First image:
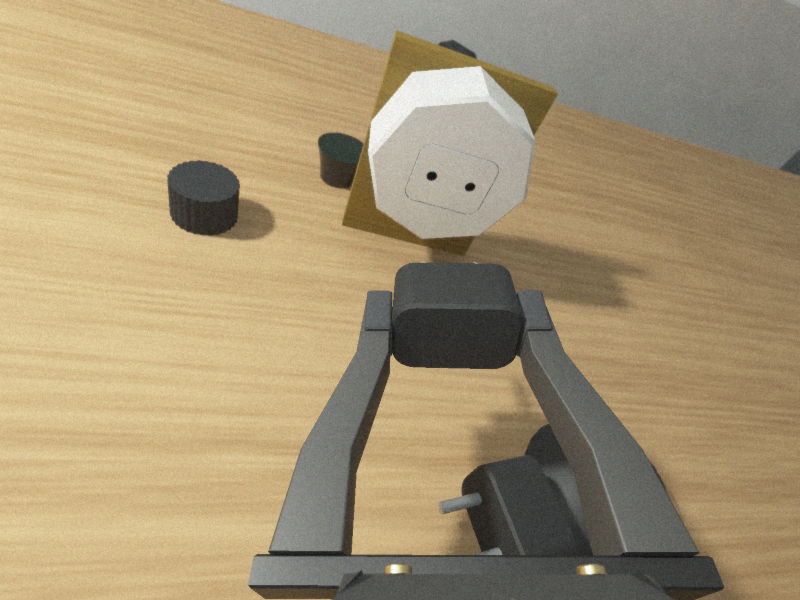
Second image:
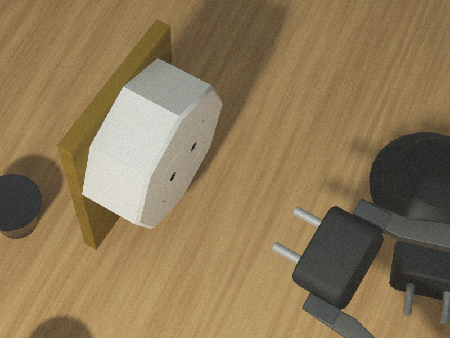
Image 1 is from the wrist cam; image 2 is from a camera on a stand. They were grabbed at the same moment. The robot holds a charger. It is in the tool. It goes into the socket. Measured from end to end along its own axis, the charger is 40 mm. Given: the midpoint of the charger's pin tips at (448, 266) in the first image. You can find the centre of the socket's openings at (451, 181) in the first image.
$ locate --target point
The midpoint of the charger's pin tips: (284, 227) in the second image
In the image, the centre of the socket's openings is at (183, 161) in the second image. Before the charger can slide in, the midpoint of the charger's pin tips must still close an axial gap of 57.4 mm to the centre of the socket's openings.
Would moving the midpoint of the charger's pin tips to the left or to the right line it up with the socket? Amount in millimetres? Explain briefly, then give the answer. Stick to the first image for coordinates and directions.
Leading end at (448, 266), socket at (451, 181)
Gap along the axis ≈ 57.4 mm
Pushed straight in, it lands at (440, 179)
Its miss has a component of 10.6 px to the left
Scale that way ≈ 2.2 px/mm
Offset = 10.6 / 2.2 = 4.8 mm
Answer: Right, 4.8 mm
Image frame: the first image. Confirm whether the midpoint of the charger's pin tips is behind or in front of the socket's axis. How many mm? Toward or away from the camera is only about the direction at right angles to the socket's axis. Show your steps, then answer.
The first image: leading end at (448, 266), socket at (451, 181)
The second image: leading end at (284, 227), socket at (183, 161)
Let g be the gap along the axis, d the offset away from the first image's camera, and s the offset to the right in the first image
s ≈ -4.8 mm
In the first image it looks 30.0 mm out along the axis: 0.56 g + 0.83 d + 0.02 s = 30.0
In the second image it looks 55.0 mm out along the axis: 0.97 g + 0.25 d - 0.01 s = 55.0
Solving: g = 57.3 mm, d = -2.4 mm
Answer: In front, 2.4 mm
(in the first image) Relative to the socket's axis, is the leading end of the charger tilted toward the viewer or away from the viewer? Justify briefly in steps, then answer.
If it were straight, the charger would be seen about 44° from end-on
It's seen about 33° from end-on
Its back end leans 44 - 33 = 11° toward the viewer, so its leading end points away from the viewer
Answer: Away
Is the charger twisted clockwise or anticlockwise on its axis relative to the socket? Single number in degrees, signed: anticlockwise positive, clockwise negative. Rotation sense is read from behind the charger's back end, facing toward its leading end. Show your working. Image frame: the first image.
Across its leading end, its midline runs from (417, 265) to (480, 266)
Matched to the socket, that would run from (419, 257) to (477, 274)
So it's rolled about 18° anticlockwise
Answer: 18
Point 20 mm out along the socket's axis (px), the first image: (454, 208)
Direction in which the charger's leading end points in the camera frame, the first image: [0.03, -0.61, 0.79]
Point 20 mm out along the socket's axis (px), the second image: (219, 181)
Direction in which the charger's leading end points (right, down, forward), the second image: [-0.81, -0.44, 0.39]
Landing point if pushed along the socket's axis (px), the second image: (177, 170)
